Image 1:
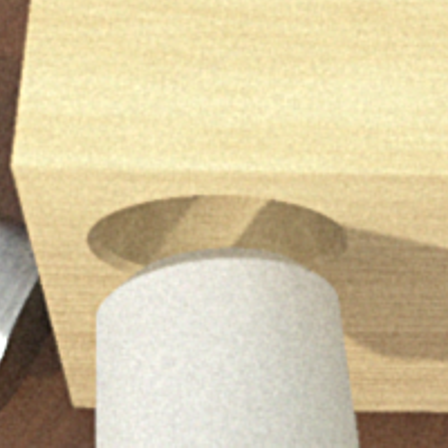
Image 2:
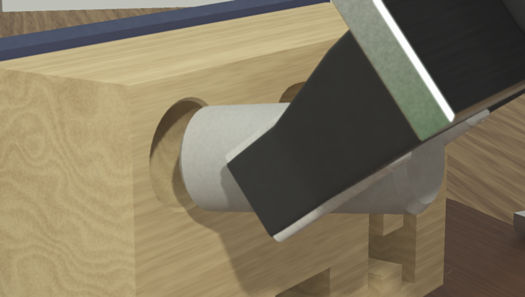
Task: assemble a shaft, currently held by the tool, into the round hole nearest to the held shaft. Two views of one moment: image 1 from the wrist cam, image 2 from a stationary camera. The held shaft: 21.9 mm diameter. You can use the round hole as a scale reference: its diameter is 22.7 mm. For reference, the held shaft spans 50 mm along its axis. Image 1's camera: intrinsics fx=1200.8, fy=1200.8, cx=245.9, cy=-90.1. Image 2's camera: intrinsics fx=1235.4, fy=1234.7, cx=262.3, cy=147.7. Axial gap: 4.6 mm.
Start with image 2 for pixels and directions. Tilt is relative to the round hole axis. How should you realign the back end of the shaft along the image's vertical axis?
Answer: Tilt it down
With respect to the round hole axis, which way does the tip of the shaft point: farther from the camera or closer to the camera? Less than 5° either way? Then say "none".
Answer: none
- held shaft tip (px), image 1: (217, 294)
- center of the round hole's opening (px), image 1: (217, 244)
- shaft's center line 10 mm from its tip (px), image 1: (224, 404)
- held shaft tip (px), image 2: (203, 158)
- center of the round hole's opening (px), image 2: (186, 154)
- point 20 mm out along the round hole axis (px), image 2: (265, 168)
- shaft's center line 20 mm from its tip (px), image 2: (287, 157)
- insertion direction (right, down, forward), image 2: [-0.82, -0.13, 0.55]
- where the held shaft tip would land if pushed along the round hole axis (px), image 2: (186, 155)
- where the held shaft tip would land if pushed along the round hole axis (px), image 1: (217, 245)
